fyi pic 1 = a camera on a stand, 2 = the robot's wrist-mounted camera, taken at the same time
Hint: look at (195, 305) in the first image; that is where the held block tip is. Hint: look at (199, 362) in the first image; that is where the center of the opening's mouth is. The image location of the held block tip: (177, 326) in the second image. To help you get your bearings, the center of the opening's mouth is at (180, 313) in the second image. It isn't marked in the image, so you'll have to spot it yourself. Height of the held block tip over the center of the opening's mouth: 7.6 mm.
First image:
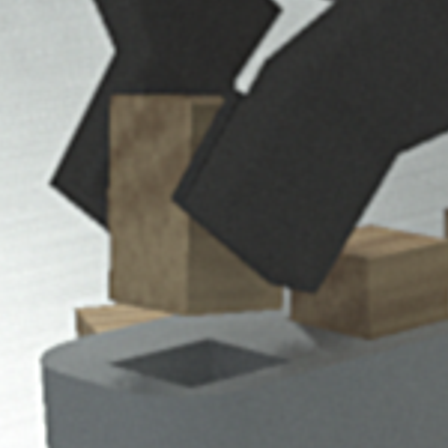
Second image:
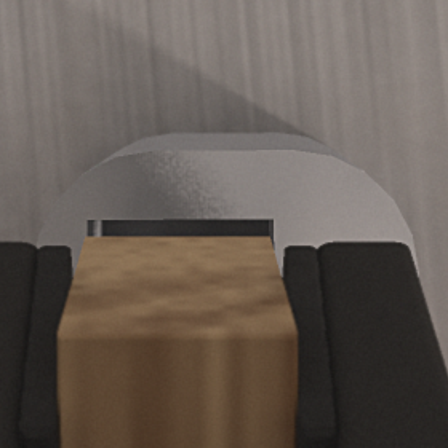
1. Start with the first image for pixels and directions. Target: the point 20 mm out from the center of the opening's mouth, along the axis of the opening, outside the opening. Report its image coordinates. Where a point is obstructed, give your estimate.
(192, 210)
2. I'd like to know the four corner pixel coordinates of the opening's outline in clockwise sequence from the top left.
(105, 363), (208, 338), (294, 361), (190, 388)
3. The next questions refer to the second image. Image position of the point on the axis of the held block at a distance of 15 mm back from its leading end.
(177, 389)
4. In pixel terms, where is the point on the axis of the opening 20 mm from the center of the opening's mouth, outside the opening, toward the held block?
(170, 361)
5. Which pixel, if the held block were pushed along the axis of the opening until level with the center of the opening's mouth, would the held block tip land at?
(180, 310)
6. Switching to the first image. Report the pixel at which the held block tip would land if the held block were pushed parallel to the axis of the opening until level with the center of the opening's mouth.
(197, 362)
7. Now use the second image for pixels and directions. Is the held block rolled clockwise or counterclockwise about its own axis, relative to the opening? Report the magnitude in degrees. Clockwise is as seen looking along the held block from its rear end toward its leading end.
1° clockwise
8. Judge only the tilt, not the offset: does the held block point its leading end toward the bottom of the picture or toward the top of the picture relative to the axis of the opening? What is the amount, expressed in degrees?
7° up
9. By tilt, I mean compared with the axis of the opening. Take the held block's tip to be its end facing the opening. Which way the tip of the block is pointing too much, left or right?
It points too much to the left.
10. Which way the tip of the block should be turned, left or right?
It should be turned to the right.
